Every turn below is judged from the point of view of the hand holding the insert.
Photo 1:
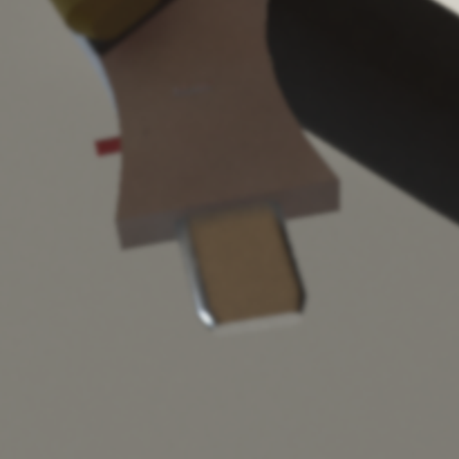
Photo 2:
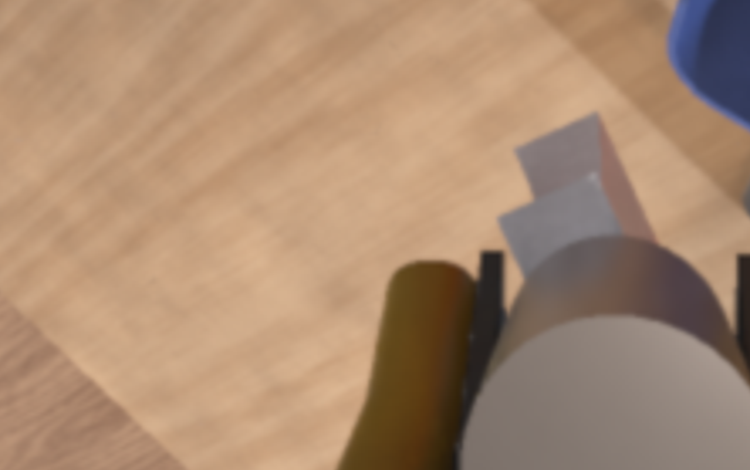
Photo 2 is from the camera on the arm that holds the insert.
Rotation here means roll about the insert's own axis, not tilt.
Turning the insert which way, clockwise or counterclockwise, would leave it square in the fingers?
Clockwise

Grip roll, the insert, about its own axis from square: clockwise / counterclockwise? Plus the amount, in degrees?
Counterclockwise, 25.1°

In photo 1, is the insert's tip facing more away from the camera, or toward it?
Toward
